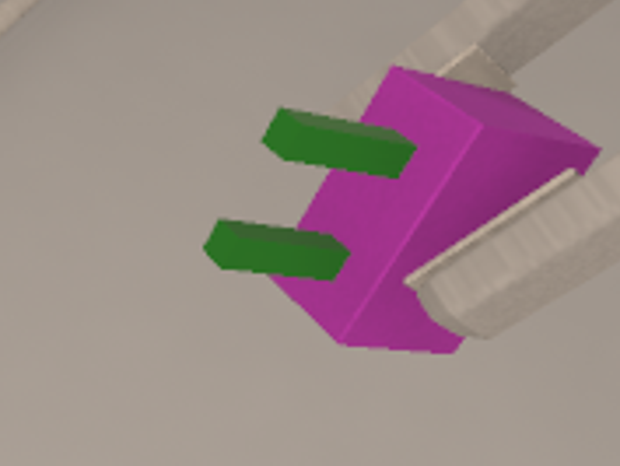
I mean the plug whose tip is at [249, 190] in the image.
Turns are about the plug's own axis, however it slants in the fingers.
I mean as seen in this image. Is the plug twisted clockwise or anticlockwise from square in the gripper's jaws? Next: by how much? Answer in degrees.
16° anticlockwise
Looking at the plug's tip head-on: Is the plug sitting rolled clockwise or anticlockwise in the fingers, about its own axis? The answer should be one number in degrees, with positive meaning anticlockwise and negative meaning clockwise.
16
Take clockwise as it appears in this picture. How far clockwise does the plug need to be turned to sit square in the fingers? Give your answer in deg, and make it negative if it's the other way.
16
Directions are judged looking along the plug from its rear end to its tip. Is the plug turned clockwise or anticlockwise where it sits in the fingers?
Clockwise
